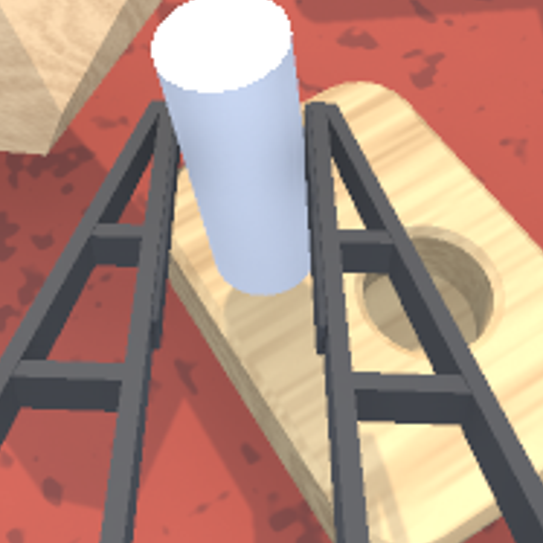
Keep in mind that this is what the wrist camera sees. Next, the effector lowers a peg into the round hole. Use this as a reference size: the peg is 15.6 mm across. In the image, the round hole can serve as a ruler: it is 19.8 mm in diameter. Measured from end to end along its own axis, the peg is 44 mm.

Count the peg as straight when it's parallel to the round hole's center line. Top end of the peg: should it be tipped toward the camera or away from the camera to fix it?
toward

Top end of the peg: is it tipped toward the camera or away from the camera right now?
away

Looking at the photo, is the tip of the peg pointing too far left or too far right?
It's pointing too far right.

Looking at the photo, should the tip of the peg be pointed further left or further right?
It should be pointed further left.

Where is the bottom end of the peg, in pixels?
(265, 249)

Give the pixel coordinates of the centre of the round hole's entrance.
(428, 290)

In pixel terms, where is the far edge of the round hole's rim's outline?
(437, 234)

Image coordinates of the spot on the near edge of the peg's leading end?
(253, 294)

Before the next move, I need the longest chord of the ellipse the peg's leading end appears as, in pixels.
104

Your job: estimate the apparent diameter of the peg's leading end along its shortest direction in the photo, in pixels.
87

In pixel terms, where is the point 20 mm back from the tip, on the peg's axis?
(248, 169)

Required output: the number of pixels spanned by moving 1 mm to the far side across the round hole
5.9

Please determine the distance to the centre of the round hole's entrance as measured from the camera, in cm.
13.9 cm

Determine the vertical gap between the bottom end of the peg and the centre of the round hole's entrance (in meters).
0.0077

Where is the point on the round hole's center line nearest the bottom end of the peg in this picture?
(437, 269)

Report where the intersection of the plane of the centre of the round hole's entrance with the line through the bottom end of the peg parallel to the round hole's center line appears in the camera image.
(265, 271)

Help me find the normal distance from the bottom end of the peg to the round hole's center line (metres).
0.0252
